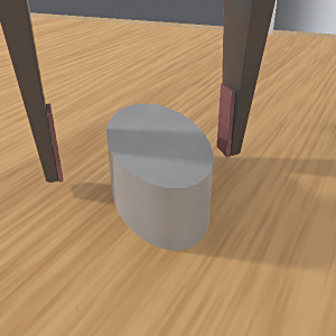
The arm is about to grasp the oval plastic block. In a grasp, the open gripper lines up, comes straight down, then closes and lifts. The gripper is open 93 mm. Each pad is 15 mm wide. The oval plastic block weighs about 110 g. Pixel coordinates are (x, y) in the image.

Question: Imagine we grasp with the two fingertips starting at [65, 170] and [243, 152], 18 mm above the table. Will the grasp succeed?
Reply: Yes.
